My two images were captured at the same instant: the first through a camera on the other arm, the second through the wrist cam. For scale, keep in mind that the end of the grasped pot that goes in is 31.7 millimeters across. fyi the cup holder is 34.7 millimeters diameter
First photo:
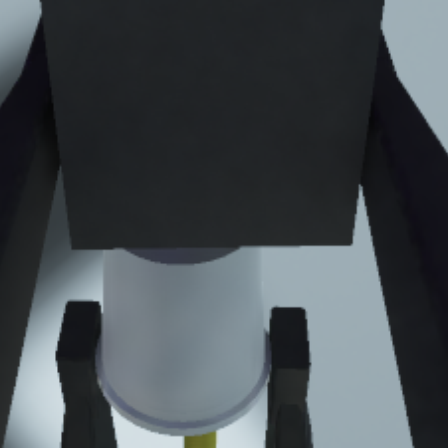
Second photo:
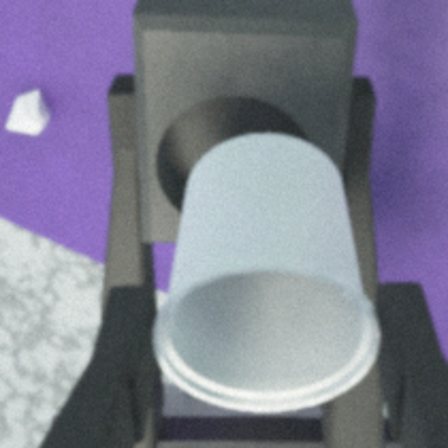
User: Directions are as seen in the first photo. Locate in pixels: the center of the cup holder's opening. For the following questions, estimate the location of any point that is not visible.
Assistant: (215, 161)
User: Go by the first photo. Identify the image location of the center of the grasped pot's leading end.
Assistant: (182, 208)
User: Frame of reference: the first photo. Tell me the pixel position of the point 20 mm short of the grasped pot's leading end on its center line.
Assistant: (183, 288)
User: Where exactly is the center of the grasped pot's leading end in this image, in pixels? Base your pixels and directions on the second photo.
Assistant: (264, 196)
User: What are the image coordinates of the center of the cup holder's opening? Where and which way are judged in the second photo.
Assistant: (234, 168)
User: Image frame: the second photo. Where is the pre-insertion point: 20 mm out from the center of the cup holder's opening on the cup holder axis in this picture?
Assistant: (232, 218)
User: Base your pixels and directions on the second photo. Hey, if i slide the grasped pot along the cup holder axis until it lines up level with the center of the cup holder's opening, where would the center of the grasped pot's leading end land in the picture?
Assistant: (264, 163)
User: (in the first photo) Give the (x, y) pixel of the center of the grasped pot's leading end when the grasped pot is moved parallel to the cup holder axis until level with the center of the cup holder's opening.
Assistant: (181, 156)
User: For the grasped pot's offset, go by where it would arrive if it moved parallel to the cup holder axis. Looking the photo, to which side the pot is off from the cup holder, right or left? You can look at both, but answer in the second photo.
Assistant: Right
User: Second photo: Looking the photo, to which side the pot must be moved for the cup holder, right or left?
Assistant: Left
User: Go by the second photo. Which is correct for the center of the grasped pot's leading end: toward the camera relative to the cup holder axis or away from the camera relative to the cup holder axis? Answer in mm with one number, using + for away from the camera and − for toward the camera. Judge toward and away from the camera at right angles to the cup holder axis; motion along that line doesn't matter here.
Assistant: -1
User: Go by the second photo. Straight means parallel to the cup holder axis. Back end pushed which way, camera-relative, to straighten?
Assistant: Toward the camera.
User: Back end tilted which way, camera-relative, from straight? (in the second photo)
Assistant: Away from the camera.
